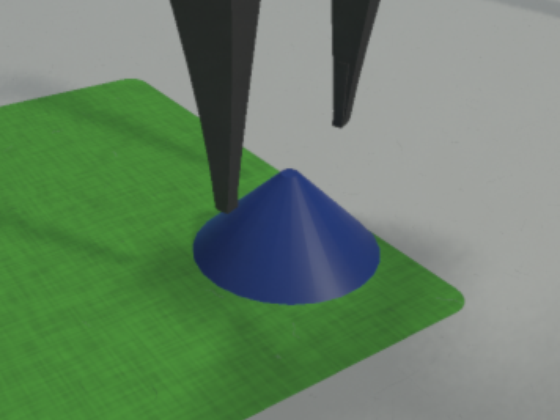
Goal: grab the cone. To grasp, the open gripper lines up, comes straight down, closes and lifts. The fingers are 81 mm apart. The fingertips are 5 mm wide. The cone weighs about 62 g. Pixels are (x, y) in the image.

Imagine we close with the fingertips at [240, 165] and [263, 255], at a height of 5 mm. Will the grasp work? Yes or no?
No
